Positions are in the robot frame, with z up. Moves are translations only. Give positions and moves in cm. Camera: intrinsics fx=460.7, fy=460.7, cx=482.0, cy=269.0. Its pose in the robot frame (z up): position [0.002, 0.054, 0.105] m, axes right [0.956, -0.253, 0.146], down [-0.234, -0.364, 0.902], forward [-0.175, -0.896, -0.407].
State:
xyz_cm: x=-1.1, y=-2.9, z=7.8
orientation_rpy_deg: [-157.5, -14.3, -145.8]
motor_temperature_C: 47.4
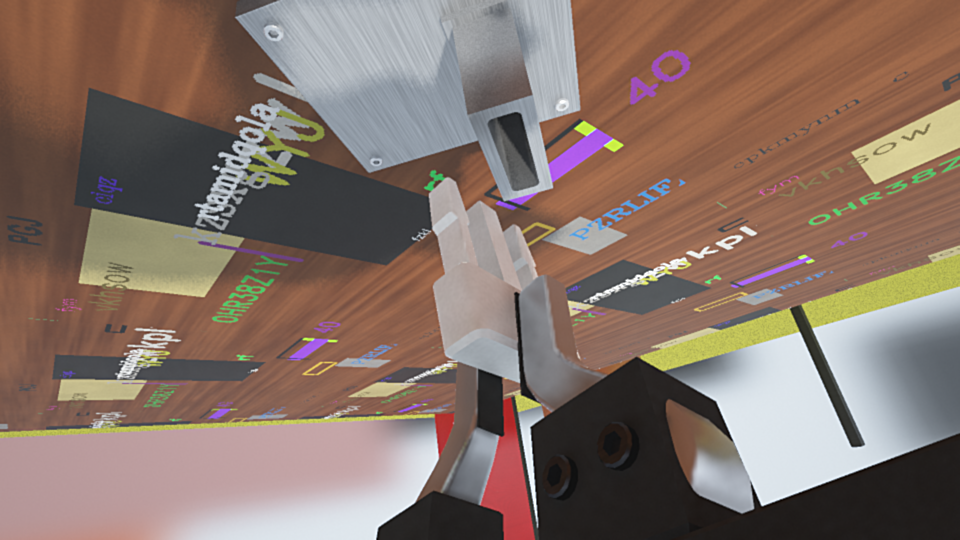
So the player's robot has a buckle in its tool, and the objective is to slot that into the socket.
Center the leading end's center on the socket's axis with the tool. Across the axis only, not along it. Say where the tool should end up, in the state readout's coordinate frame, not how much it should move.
x=0.1, y=-3.0, z=7.8

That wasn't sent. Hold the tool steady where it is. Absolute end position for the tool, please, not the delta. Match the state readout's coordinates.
x=-1.1, y=-2.9, z=7.8

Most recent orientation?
[-157.5, -14.3, -145.8]
